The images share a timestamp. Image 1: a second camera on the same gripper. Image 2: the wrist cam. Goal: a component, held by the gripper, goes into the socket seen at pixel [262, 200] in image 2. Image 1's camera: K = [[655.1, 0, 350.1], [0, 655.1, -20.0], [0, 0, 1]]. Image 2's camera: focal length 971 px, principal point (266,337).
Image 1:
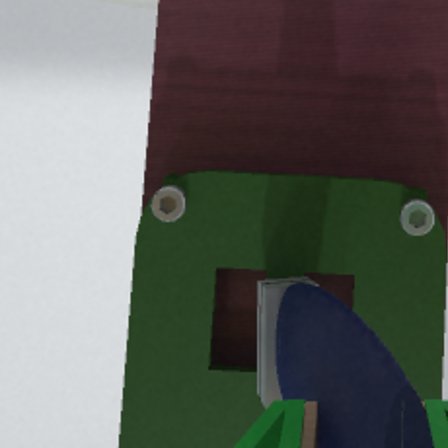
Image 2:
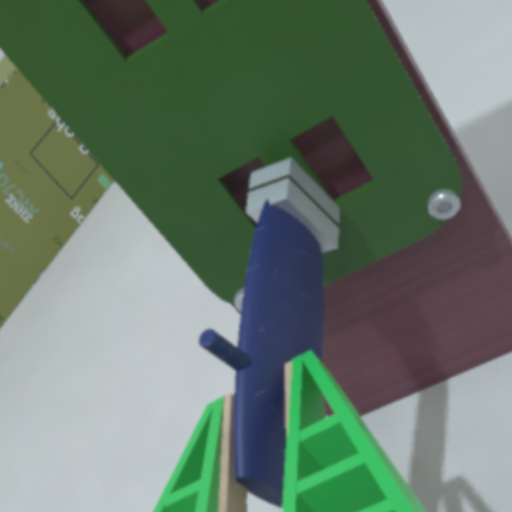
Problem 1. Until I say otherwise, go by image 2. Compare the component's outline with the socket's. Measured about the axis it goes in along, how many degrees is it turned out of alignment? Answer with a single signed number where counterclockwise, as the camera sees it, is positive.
+3 degrees
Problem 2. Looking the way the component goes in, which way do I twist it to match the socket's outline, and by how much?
Clockwise, 3°
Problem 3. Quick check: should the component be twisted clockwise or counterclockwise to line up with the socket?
clockwise
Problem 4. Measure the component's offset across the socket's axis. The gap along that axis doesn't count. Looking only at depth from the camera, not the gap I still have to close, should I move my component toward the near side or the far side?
Toward the far side.
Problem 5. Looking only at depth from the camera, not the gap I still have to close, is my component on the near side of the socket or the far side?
It's on the near side.
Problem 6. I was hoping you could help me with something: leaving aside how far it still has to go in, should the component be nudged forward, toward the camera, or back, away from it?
back
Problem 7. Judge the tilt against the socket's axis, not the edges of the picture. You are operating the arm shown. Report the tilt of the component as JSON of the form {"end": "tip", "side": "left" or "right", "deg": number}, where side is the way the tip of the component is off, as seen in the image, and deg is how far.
{"end": "tip", "side": "right", "deg": 9}
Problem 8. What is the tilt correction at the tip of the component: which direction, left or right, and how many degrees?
Left, 9°
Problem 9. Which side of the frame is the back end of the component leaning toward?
Left
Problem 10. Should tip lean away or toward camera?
away
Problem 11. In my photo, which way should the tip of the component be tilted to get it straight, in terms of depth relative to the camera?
Away from the camera
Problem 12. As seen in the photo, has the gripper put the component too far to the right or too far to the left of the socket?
It has put it too far to the right.
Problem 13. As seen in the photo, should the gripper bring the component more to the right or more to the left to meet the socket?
It should bring it more to the left.
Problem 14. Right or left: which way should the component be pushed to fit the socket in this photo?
It should be pushed to the left.
